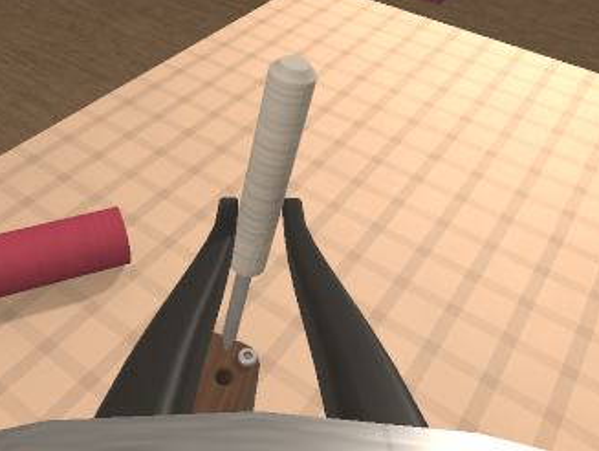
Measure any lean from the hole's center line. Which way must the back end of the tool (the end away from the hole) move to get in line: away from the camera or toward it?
Toward it
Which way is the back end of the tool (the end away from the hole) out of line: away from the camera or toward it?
Away from the camera
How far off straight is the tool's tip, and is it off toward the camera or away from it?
2.3°, toward the camera
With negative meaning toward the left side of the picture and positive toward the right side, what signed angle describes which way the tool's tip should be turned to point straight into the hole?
+5.8°
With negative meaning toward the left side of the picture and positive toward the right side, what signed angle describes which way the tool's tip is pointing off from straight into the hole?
-5.8°
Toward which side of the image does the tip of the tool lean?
Left
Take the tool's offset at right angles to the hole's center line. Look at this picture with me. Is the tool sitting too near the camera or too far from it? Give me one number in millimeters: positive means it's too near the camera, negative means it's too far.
+4.5 mm
